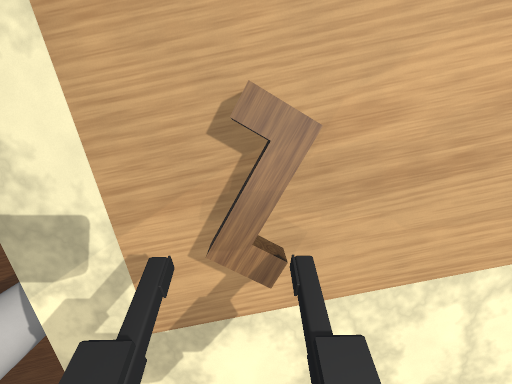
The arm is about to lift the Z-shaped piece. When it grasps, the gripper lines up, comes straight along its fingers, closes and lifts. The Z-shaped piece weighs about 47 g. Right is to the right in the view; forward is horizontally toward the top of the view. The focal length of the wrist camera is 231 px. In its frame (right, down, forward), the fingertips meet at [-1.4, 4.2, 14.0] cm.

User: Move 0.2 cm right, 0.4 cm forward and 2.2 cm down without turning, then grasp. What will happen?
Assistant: It's held firmly, and lifts cleanly.
